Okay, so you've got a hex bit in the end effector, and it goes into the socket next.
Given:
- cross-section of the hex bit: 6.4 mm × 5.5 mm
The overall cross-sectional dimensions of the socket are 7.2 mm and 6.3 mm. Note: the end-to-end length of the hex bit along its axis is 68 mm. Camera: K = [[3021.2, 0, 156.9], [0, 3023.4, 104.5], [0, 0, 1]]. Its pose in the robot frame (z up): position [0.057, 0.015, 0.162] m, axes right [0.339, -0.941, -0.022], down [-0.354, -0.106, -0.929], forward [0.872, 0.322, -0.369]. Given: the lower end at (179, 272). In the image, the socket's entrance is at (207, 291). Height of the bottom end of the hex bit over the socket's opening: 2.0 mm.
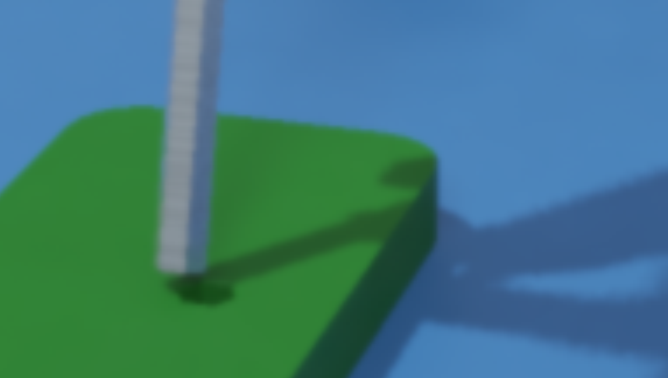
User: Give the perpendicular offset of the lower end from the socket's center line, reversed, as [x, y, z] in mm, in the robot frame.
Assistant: [-0.2, -3.5, 0.0]
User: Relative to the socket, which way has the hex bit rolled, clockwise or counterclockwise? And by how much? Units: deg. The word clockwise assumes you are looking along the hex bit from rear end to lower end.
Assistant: Can't tell exactly from this view: somewhere between 8° clockwise and 23° counterclockwise. A closer look or another angle would help.
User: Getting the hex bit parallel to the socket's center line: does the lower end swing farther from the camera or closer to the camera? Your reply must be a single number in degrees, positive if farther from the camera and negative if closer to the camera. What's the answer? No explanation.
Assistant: 16
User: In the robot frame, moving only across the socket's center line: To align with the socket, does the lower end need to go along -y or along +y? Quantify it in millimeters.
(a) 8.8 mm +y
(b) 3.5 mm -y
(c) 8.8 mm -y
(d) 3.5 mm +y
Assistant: b
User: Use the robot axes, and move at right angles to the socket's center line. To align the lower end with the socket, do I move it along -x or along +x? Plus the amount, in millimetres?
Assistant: -x, 0.2 mm
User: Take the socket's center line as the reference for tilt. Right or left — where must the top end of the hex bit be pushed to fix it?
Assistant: It must be pushed to the left.
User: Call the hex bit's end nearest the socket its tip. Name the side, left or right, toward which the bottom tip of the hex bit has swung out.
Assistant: left
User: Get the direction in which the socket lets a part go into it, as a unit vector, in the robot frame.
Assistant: [0.00, 0.00, -1.00]
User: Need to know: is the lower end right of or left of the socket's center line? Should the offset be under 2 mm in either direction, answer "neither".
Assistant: Left
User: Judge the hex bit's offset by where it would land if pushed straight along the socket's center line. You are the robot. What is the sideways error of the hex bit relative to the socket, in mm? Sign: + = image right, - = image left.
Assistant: -3.3 mm
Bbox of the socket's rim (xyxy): [179, 279, 235, 304]
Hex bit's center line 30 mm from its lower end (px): (197, 17)
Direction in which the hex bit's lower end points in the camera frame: [-0.07, 0.99, 0.09]
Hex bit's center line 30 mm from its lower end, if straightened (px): (174, 32)
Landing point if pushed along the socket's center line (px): (179, 287)
